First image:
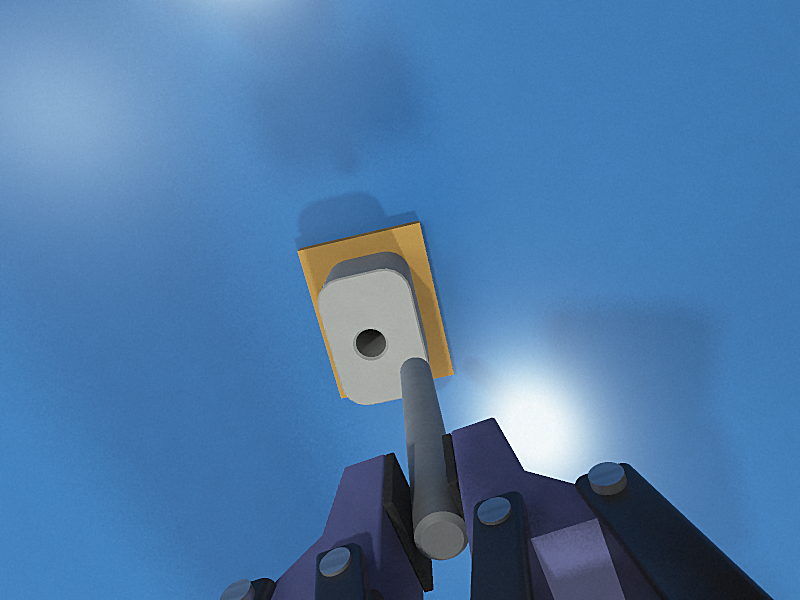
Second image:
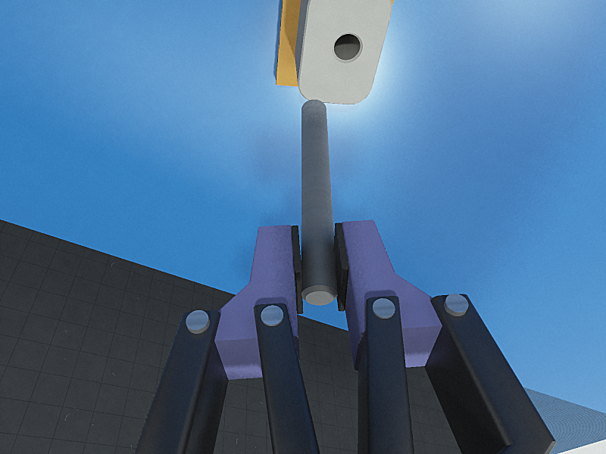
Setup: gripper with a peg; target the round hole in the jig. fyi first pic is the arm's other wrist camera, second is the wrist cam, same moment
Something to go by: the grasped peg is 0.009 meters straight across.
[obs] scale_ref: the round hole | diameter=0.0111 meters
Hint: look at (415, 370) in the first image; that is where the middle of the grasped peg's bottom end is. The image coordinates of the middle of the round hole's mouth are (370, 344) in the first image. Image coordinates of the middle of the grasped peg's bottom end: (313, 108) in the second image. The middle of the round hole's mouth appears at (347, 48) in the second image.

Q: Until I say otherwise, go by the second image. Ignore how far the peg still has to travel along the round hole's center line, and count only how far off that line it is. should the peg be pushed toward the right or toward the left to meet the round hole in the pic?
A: toward the right
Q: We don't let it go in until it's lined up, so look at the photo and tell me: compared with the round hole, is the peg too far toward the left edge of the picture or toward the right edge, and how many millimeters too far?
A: Toward the left edge, 17.5 mm
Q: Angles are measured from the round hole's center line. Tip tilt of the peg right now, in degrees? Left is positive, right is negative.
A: -4.3°
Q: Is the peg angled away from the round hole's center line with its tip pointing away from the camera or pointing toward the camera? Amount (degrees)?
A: Toward, 2.6°
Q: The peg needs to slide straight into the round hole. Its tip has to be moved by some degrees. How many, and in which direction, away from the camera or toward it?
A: 2.6 degrees, away from the camera.
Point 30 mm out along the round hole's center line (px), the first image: (365, 380)
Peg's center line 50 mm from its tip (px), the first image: (428, 455)
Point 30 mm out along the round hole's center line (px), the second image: (358, 84)
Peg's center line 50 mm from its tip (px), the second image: (317, 213)
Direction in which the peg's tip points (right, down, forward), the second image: [0.00, -0.78, 0.63]
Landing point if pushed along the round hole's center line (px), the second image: (306, 55)
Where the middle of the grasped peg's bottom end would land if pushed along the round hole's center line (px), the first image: (413, 322)
